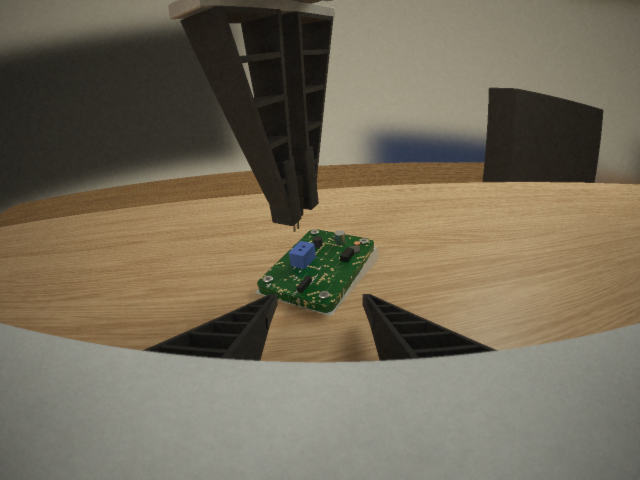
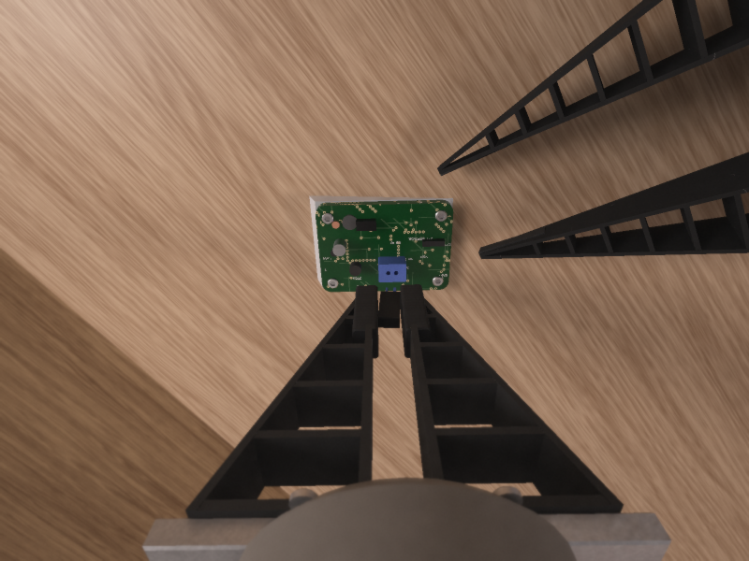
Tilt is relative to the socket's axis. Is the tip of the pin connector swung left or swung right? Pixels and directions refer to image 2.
It's swung right.

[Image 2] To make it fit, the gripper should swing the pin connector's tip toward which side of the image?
Left

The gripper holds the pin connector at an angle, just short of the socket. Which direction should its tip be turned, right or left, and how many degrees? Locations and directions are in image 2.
Left, 3 degrees

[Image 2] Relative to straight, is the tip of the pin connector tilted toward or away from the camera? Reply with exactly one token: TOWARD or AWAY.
AWAY

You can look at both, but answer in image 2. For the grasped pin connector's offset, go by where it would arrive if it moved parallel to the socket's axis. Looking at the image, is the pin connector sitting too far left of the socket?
Yes

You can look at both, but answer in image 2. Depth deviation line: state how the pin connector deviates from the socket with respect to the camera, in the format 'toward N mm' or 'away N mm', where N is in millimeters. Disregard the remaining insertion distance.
away 2 mm

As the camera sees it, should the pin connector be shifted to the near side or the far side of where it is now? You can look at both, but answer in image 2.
the near side

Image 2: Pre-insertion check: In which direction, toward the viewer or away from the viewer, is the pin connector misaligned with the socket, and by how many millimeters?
Away from the viewer, 2 mm
